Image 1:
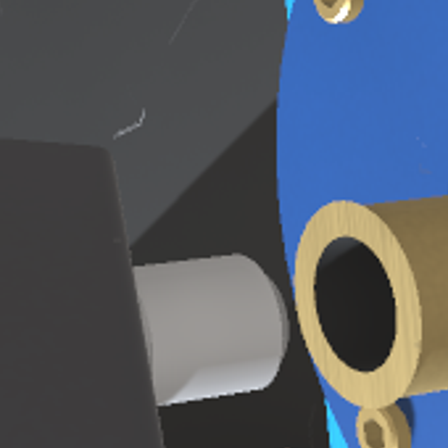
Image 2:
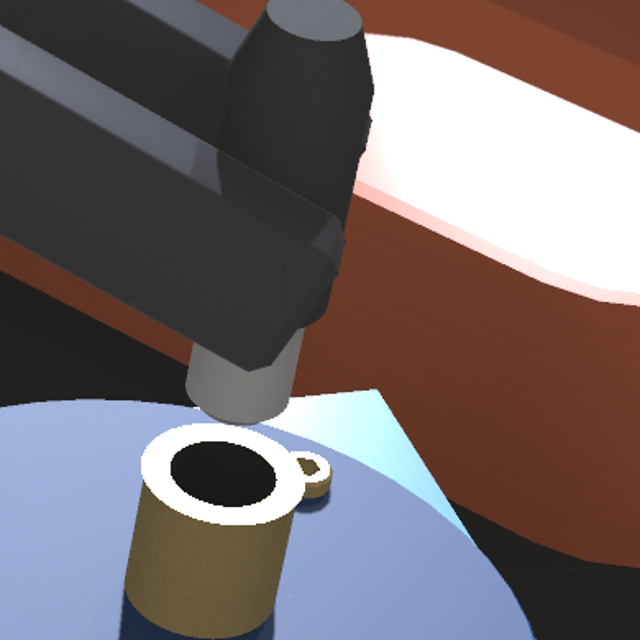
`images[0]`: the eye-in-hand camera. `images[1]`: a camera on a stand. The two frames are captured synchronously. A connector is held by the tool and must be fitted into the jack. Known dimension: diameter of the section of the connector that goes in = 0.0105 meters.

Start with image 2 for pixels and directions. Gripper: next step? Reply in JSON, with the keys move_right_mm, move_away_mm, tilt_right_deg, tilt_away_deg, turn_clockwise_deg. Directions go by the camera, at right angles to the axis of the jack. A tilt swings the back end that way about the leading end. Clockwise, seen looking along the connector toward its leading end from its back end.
{"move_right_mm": 0.2, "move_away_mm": 0.0, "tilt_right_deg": 0, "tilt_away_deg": 0, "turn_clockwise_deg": 0}
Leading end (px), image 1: [262, 319]
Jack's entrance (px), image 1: [353, 303]
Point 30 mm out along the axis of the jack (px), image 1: [11, 353]
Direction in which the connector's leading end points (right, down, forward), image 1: [0.94, -0.06, 0.35]
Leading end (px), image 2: [235, 403]
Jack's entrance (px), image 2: [223, 473]
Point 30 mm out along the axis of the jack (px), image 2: [272, 229]
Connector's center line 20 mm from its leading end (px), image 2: [268, 240]
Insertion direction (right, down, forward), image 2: [-0.22, 0.85, 0.47]
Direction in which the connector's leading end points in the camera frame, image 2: [-0.22, 0.85, 0.47]
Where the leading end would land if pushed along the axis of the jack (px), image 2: [221, 473]
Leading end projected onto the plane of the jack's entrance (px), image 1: [355, 305]
